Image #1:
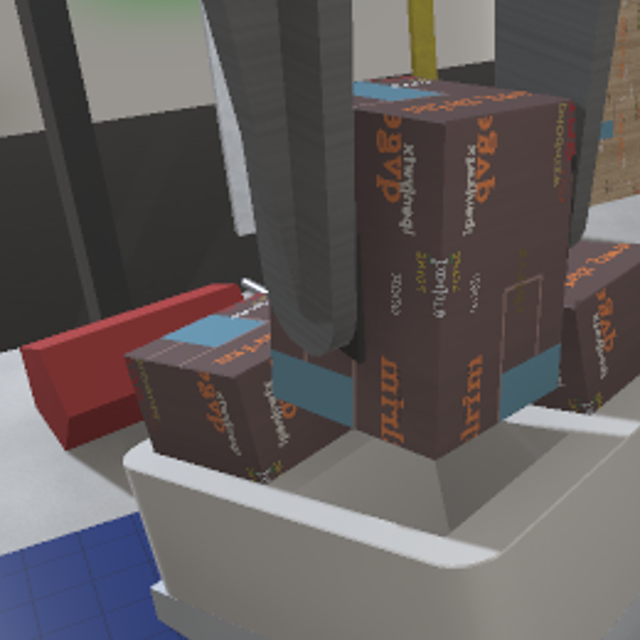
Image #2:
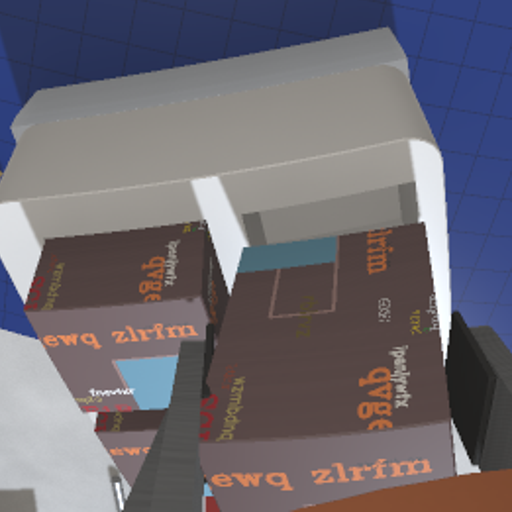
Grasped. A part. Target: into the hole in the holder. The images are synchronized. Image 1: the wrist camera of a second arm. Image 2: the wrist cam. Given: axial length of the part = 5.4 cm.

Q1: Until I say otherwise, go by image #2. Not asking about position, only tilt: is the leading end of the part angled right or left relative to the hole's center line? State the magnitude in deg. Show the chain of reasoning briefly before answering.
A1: Leading end at (347, 304)
50 mm back along its center line: (337, 487)
If it were straight, that would be at (382, 506)
The difference has a component of 39.8 px left
At about 6.25 px/mm, that's 39.8 / 6.25 = 6.4 mm
Its rear end leans asin(6.4 / 50) = 7° that way, so its leading end points right
=> Right, 7°

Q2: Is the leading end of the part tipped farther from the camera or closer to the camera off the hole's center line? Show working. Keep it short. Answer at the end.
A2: If it were straight, the part would be seen about 48° from end-on
It's seen about 39° from end-on
Its rear end leans 48 - 39 = 9° closer to the camera, so its leading end points farther from the camera
=> Farther

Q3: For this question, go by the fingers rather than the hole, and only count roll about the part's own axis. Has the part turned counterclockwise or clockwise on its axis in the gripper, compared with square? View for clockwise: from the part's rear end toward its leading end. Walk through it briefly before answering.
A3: Across its leading end, its midline runs from (262, 314) to (434, 291)
Square in the fingers, that would run from (260, 299) to (434, 306)
So it's rolled about 13° counterclockwise
=> Counterclockwise

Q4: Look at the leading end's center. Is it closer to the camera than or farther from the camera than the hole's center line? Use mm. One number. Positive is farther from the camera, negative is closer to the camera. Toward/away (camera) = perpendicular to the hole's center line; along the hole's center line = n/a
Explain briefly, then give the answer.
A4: Image #2: leading end at (347, 304), hole at (339, 260)
Image #1: leading end at (418, 393), hole at (432, 462)
Let g be the gap along the axis, d the offset away from image #2's camera, and s the offset to the right in image #2
s ≈ 0.0 mm
In image #2 it looks 10.1 mm out along the axis: 0.7 g + 0.72 d = 10.1
In image #1 it looks 0.2 mm across the axis (right is positive): -0.69 d - 0.72 s = 0.2
Solving: g = 14.7 mm, d = -0.3 mm
=> -0.3
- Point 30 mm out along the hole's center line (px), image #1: (401, 317)
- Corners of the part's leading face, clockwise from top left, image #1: (272, 398), (406, 341), (557, 389), (435, 462)
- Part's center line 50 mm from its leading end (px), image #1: (424, 122)
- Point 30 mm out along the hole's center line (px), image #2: (357, 359)
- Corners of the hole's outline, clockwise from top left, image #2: (241, 214), (415, 180), (425, 296), (272, 325)
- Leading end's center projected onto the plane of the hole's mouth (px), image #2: (339, 259)
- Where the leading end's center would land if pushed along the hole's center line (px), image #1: (433, 463)
